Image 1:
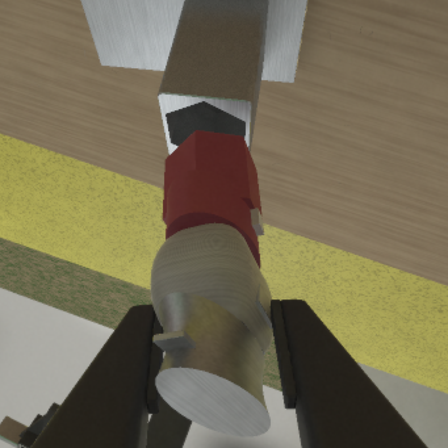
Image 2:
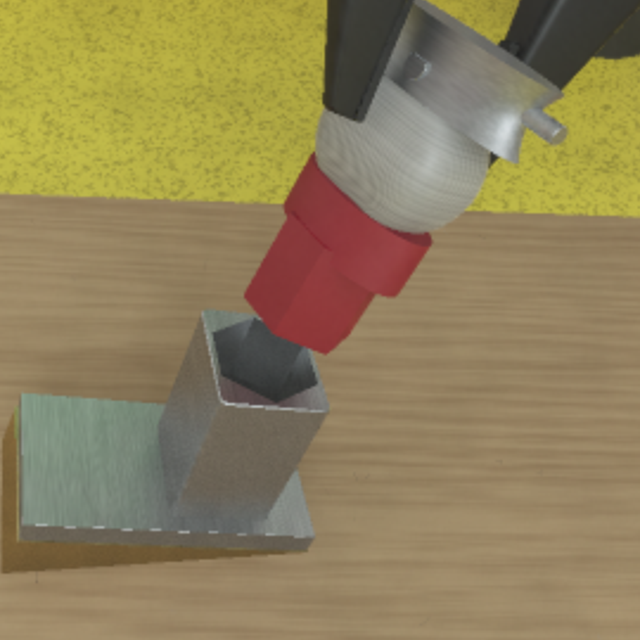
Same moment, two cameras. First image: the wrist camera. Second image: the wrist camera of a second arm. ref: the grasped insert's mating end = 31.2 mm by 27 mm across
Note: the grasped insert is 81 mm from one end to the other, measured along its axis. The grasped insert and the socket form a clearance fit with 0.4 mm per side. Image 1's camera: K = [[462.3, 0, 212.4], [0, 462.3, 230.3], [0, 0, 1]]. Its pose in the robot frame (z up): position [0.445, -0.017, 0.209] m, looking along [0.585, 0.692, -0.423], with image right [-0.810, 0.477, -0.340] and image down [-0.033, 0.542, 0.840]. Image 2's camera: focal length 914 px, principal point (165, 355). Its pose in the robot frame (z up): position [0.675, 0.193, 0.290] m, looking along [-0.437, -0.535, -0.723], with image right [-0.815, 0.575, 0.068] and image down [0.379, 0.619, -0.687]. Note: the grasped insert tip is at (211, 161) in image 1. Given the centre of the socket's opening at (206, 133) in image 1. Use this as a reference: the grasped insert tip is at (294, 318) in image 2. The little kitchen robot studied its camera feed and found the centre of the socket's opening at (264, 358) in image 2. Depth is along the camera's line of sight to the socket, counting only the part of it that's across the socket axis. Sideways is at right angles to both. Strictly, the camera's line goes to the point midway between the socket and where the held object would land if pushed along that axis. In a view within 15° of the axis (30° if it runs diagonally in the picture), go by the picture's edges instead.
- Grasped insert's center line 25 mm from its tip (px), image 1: (213, 220)
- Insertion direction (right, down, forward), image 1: [0.16, -0.88, 0.45]
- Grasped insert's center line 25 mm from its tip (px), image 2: (342, 241)
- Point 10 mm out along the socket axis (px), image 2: (277, 332)
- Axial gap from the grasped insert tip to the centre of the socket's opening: 13.6 mm
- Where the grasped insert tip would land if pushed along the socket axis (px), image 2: (277, 353)
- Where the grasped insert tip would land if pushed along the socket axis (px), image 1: (217, 130)
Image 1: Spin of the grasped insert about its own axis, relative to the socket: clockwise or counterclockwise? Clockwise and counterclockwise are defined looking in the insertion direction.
Counterclockwise
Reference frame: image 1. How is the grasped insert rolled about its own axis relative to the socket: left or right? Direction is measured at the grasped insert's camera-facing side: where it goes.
Left
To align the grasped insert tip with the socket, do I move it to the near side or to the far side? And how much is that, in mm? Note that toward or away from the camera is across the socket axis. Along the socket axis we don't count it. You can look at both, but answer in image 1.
2.9 mm to the far side
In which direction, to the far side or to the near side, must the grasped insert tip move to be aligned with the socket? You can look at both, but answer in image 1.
Far side
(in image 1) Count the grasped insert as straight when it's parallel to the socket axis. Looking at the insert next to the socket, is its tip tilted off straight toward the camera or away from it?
Its tip is tilted off away from the camera.
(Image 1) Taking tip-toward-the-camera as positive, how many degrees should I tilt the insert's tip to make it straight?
11 degrees
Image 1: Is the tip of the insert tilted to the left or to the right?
The tip is tilted to the left.
